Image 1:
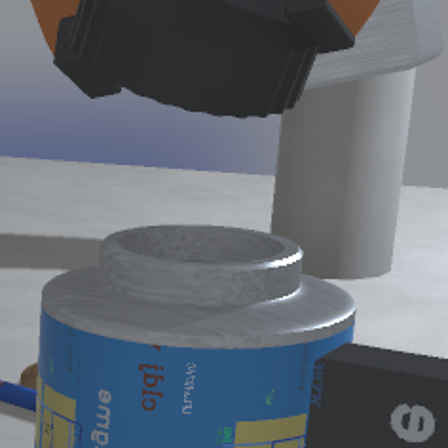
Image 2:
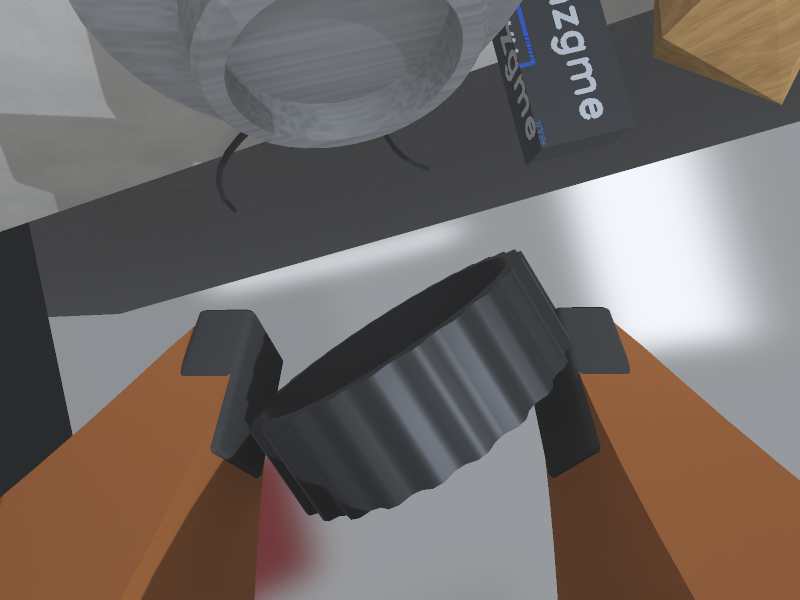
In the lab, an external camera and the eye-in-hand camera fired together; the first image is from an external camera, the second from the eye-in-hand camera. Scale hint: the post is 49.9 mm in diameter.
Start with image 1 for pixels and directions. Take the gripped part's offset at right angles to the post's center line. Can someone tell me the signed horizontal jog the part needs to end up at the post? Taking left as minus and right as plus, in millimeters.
+7 mm

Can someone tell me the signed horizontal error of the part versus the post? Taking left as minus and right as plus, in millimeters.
-7 mm

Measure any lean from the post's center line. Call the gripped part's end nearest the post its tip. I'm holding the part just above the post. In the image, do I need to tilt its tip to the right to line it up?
Yes

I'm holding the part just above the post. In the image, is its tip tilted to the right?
No

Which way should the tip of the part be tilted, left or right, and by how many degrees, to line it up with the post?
Right, 14 degrees

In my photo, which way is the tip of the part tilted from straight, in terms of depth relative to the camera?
Away from the camera

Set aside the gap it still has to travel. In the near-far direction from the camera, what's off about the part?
It's too near the camera.

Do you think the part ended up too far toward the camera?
Yes
